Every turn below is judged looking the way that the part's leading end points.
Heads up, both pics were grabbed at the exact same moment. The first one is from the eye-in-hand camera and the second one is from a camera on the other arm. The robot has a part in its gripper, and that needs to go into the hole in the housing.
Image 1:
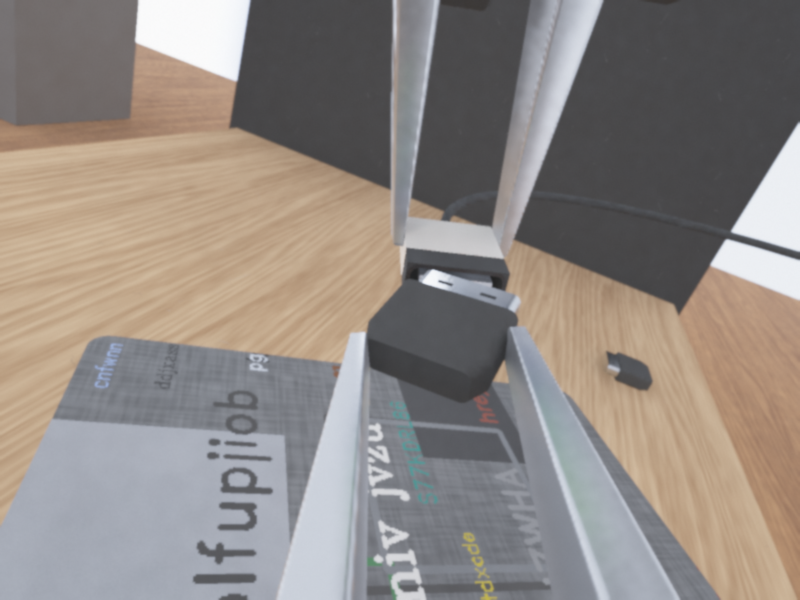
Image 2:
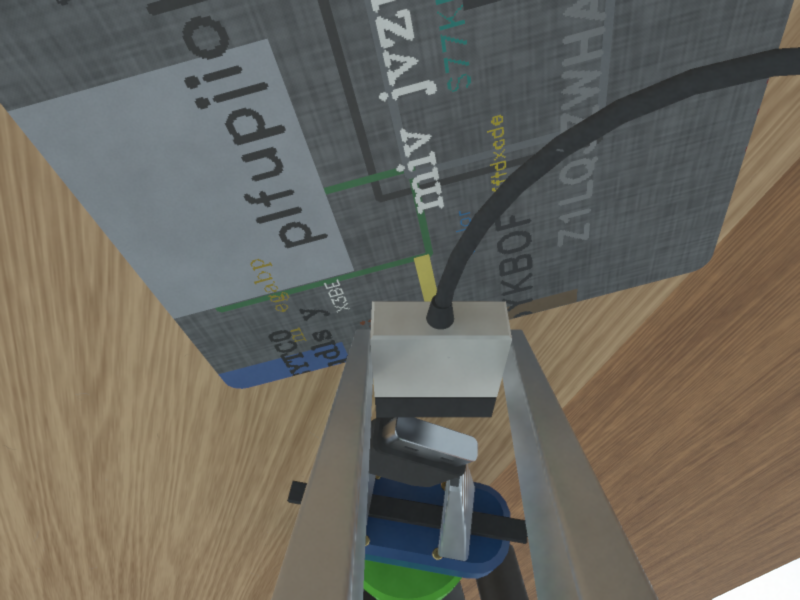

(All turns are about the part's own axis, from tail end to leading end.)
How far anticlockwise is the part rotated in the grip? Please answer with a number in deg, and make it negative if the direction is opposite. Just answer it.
-3
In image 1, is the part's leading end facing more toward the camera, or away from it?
away
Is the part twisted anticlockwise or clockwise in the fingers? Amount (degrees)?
3 degrees clockwise
